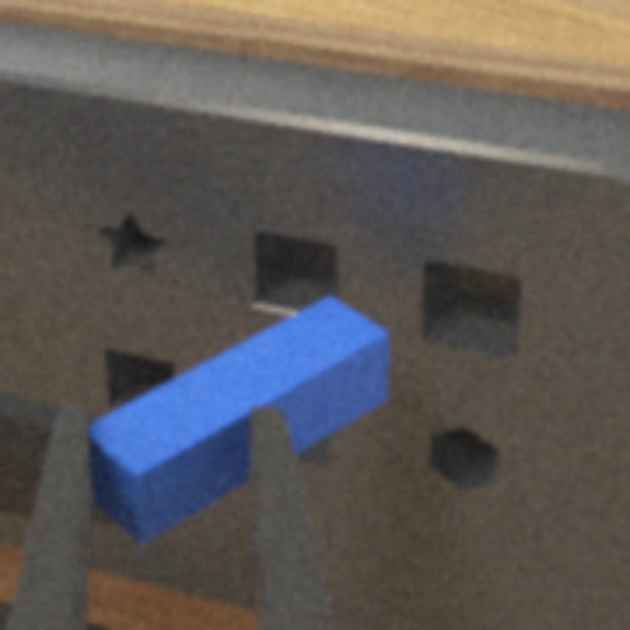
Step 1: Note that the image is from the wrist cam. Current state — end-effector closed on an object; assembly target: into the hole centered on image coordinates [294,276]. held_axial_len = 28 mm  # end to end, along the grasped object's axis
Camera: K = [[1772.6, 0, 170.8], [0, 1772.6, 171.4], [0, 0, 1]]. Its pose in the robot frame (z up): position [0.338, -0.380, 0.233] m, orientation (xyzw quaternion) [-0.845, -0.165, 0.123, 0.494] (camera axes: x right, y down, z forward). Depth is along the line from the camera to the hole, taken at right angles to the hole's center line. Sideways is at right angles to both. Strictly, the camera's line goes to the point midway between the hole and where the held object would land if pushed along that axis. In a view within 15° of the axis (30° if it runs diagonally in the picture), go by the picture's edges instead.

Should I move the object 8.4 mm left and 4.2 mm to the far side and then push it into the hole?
No. Swing the object's back end 23.3° right and 13.3° to the near side, pivoting on its leading end. Turn it 2.4° counterclockwise, as seen from its back end. Then make that move, and push it straight in.

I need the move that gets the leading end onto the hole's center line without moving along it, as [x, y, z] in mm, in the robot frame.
[-9.4, 0.0, 0.0]

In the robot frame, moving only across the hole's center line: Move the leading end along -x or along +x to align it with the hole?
-x

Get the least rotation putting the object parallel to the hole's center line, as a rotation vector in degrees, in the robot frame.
[-1, 0, 27]
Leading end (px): (359, 347)
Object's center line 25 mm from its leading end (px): (138, 471)
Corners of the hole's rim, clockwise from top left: (252, 231), (336, 246), (336, 321), (254, 305)
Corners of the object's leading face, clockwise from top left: (331, 295), (390, 332), (387, 399), (329, 361)
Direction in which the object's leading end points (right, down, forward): [0.77, -0.35, 0.54]
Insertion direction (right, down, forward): [0.40, -0.46, 0.79]
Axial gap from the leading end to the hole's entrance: 9.0 mm
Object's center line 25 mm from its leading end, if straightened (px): (256, 521)
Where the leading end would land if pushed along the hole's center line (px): (390, 294)
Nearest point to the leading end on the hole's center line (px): (260, 326)
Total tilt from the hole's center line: 26.7°
